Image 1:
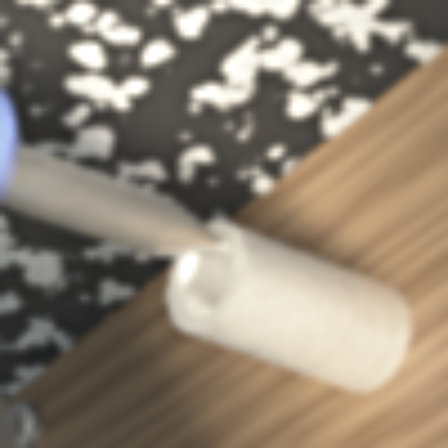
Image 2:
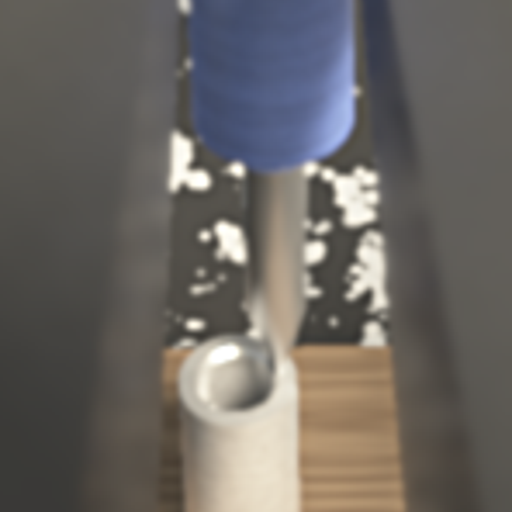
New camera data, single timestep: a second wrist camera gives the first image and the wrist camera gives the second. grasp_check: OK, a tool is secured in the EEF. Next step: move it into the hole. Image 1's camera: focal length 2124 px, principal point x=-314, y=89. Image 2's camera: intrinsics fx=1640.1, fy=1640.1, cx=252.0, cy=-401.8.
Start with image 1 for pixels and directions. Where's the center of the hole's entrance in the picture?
x=205, y=276

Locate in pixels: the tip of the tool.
x=228, y=251

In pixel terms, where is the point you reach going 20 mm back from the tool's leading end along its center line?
x=14, y=176

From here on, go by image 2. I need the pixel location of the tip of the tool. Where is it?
x=277, y=371

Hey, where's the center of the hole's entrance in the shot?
x=237, y=379

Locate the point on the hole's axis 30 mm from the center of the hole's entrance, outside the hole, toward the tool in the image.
x=226, y=44

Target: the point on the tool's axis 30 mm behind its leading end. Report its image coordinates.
x=271, y=46

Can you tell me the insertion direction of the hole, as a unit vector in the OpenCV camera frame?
[0.02, 0.94, 0.33]

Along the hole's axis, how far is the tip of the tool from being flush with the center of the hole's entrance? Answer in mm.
0.2 mm

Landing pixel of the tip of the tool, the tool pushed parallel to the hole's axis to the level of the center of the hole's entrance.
x=277, y=373

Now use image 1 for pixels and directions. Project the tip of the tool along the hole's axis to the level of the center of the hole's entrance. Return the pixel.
x=230, y=251

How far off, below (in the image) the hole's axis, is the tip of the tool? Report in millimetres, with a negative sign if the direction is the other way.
-2.5

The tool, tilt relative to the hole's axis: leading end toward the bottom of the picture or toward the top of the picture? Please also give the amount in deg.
Up, 1 degree

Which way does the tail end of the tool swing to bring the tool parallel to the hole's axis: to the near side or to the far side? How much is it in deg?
Far side, 1 degree

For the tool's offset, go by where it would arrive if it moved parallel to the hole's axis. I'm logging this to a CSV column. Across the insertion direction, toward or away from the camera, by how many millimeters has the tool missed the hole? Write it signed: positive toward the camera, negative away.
1.9

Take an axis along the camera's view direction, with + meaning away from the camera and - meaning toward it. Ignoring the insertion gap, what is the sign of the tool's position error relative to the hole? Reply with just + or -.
-
